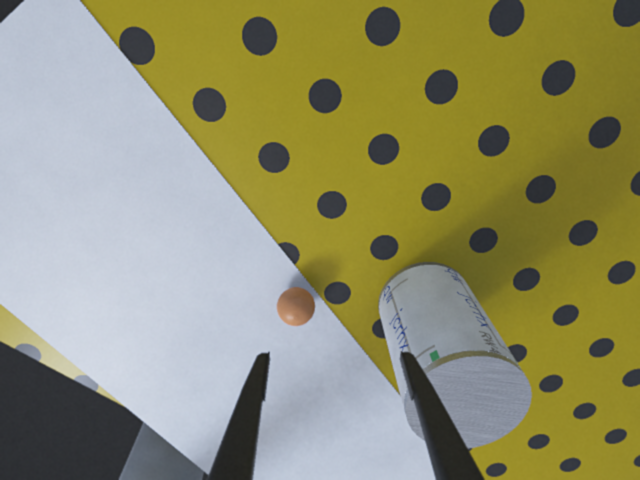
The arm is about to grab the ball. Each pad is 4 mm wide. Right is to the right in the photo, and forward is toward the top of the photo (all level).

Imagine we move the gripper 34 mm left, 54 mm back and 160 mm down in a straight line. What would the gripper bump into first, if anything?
Nothing
